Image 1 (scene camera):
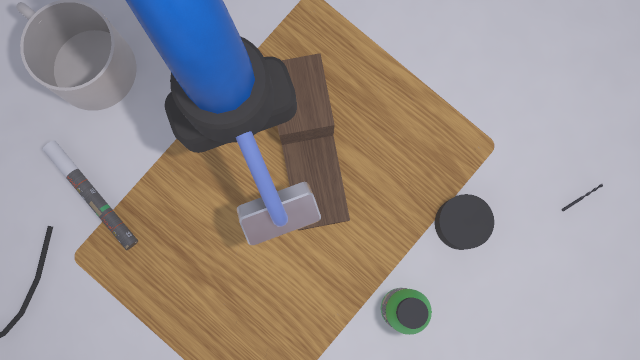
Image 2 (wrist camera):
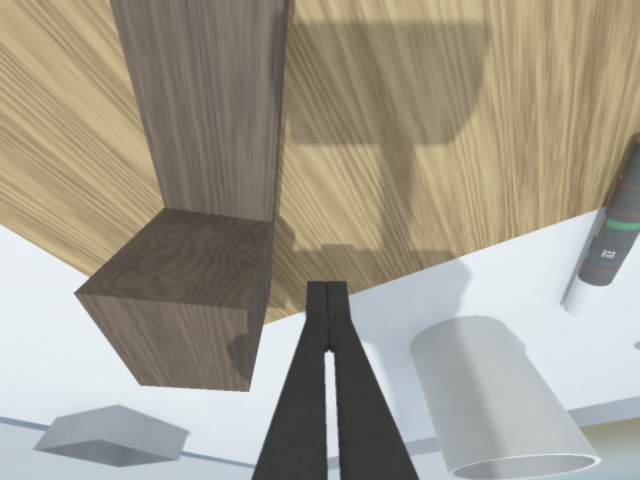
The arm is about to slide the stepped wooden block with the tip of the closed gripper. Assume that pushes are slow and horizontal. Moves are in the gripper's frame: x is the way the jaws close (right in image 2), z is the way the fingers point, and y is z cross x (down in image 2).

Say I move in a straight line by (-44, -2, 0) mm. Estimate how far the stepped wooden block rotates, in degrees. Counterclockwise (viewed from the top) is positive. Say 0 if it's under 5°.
0
